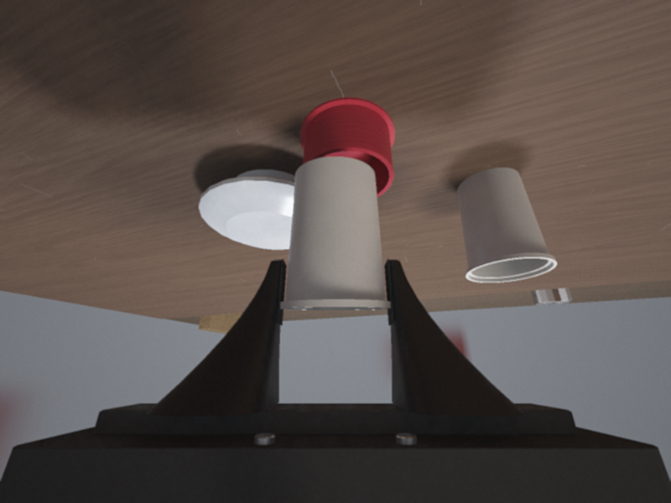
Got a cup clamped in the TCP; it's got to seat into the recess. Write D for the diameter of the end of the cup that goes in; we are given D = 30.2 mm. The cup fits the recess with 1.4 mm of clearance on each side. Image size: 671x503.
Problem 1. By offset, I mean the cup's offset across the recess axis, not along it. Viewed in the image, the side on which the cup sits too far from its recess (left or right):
Left
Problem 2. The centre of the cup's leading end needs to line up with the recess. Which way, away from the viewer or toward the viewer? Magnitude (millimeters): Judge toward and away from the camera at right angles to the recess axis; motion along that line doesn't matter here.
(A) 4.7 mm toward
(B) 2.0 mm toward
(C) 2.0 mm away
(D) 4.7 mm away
D
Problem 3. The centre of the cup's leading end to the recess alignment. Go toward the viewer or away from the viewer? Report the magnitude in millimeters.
4.7 mm away
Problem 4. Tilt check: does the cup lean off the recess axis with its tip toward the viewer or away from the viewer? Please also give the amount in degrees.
9° toward
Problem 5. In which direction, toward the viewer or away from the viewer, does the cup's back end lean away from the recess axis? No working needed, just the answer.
away
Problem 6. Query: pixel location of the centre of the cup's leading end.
(335, 178)
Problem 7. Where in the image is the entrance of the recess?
(347, 180)
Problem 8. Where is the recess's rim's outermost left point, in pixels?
(306, 180)
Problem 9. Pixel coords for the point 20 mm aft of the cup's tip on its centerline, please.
(335, 228)
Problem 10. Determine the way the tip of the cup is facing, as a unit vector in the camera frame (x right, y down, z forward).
[0.00, -0.97, 0.23]
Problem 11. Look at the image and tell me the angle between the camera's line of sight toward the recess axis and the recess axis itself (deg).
53
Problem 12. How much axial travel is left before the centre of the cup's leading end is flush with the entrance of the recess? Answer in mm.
2.6 mm
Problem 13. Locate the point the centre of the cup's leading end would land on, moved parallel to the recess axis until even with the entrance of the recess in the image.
(335, 173)
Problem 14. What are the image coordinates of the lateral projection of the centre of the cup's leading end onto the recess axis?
(347, 185)
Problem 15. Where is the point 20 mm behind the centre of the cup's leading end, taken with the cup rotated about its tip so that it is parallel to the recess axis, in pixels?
(335, 225)
